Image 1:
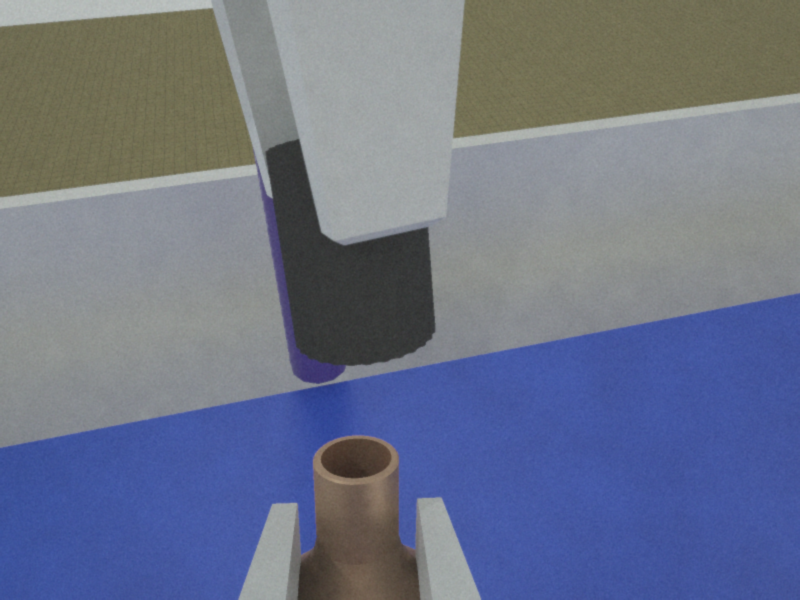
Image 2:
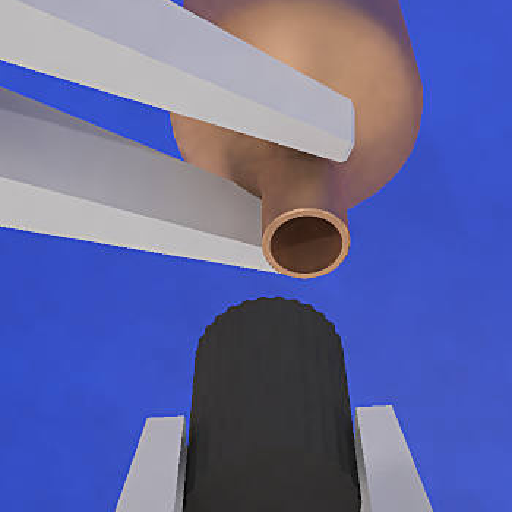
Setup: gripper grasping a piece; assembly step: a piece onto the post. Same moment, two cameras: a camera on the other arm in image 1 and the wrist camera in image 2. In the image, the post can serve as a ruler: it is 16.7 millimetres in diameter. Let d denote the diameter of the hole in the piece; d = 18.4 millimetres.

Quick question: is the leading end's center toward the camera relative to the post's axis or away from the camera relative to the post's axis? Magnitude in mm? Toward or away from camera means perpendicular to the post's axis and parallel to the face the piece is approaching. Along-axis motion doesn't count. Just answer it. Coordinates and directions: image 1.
Toward, 6.8 mm
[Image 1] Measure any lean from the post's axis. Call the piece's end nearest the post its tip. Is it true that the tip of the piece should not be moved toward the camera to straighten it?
No
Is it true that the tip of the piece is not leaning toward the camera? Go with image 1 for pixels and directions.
Yes
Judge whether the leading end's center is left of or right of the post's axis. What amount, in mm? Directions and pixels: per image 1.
Right, 2.1 mm
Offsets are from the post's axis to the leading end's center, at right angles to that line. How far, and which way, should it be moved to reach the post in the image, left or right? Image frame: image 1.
2.1 mm left
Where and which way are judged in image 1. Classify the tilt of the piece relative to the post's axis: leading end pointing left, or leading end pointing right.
Right
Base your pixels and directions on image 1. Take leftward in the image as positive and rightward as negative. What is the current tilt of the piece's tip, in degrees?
-5°
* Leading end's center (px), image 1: (365, 332)
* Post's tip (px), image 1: (356, 457)
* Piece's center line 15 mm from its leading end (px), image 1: (356, 249)
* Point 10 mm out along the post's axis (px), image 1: (355, 412)
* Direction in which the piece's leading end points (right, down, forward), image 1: [0.08, 0.92, 0.38]
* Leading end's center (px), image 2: (269, 357)
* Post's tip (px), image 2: (306, 245)
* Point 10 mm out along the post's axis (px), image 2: (308, 280)
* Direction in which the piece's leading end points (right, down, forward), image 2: [-0.10, -0.39, 0.91]
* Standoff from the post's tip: 29.2 mm
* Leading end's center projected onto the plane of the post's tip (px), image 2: (268, 244)
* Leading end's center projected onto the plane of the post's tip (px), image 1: (367, 477)
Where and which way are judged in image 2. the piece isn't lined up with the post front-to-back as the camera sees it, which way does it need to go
back, away from the camera
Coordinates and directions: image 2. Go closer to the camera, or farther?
Farther.
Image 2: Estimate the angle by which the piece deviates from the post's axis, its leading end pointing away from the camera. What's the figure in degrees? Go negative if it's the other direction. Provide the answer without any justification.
6
